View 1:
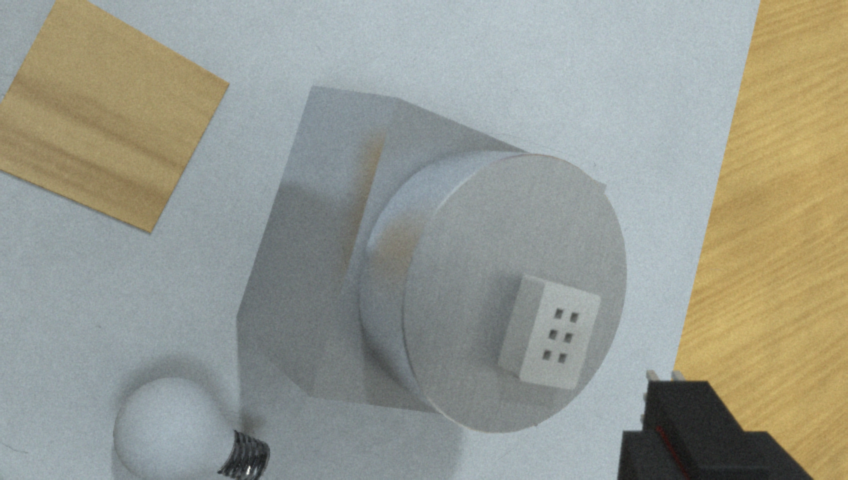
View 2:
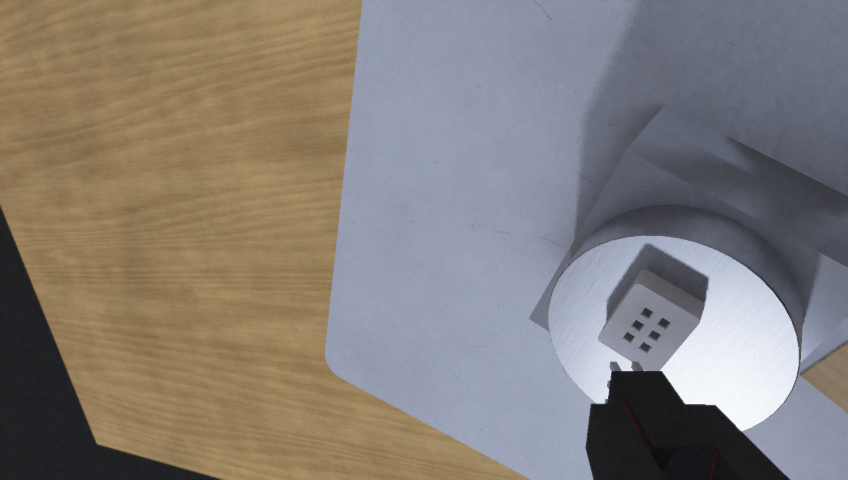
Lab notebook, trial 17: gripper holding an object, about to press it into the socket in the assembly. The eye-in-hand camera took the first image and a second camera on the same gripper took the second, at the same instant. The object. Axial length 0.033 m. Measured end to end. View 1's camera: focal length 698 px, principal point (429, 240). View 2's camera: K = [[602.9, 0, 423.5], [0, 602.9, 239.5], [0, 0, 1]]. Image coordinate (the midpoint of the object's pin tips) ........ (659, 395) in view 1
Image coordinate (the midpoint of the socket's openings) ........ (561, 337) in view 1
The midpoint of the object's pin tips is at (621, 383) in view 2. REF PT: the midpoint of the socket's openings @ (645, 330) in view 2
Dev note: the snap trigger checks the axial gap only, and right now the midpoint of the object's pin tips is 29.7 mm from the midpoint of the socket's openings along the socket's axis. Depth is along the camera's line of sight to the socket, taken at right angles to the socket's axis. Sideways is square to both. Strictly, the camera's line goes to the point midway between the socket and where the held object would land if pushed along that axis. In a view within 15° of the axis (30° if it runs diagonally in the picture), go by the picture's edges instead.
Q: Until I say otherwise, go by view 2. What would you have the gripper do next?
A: Tilt the object's back end 28° left and 16° away from the camera, pivoting on its leading end. Twist it 21° clockwise, as seen from its back end. Shift the object 0.42 cm away from the camera. Then push it straight in.
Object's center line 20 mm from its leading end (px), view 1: (695, 457)
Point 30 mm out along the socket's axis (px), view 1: (662, 376)
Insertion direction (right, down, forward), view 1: [-0.52, -0.15, 0.84]
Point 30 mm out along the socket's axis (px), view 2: (617, 397)
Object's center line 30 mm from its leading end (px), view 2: (671, 471)
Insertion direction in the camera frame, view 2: [0.51, -0.42, 0.76]
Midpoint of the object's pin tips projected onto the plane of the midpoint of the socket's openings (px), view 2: (649, 318)
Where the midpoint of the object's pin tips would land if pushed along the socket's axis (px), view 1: (560, 354)

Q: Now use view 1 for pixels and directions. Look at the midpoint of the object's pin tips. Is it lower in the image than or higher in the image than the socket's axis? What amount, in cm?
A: Lower, 0.38 cm

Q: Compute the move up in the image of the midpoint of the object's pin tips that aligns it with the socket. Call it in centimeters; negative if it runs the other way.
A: +0.38
